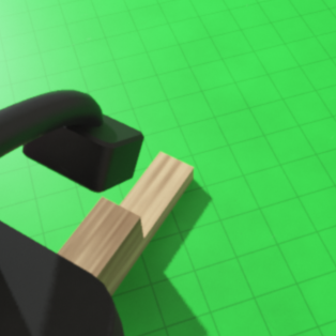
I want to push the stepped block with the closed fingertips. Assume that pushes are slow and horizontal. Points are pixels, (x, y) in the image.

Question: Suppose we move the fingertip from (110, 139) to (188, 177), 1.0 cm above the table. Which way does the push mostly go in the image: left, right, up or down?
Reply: right

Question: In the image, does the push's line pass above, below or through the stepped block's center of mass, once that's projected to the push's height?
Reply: Above it

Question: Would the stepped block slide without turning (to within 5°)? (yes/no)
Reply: no
